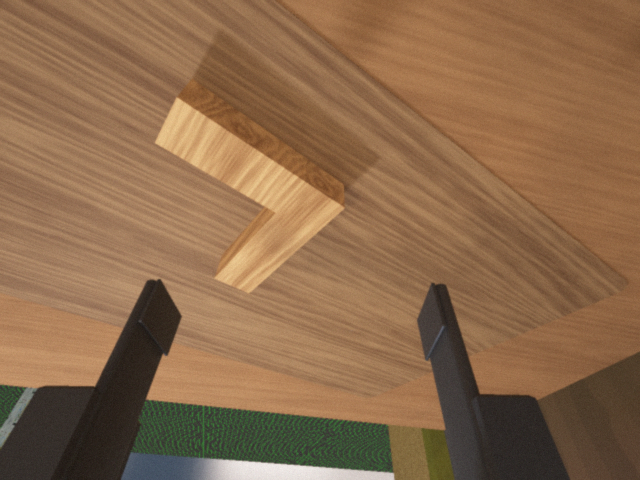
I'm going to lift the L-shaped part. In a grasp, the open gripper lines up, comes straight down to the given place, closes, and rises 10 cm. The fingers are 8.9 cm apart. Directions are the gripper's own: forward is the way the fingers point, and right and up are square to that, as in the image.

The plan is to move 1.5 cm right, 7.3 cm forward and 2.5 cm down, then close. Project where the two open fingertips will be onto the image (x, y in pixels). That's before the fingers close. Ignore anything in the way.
[257, 216] and [415, 217]

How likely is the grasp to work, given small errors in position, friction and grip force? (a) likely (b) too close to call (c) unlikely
c

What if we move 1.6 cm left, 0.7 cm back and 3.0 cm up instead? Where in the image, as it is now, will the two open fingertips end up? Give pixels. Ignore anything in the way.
[73, 256] and [394, 261]

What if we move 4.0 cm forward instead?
[203, 223] and [404, 225]
